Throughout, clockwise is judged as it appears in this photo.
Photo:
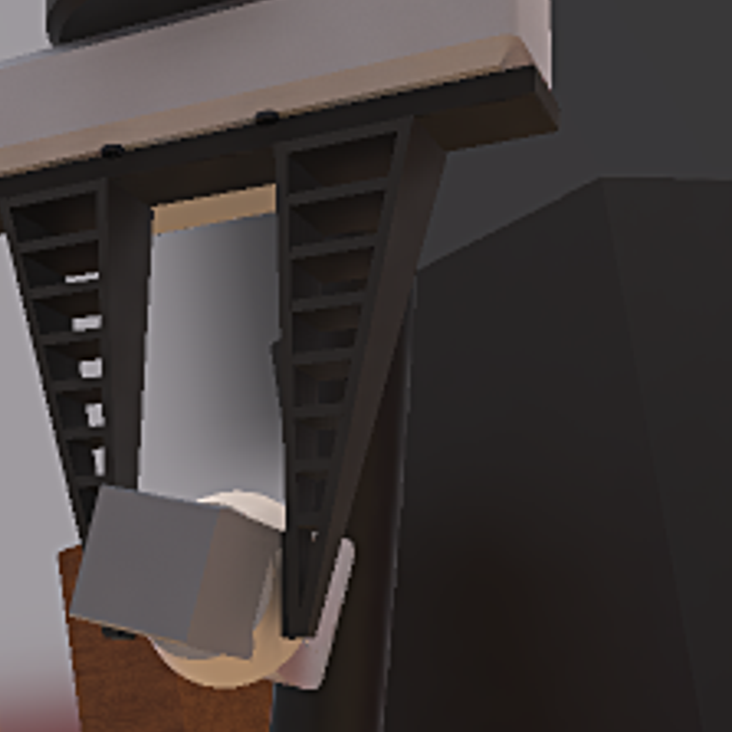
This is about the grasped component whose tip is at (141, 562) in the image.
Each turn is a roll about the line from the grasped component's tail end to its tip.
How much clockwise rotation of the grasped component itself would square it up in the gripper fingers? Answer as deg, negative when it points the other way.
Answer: -14
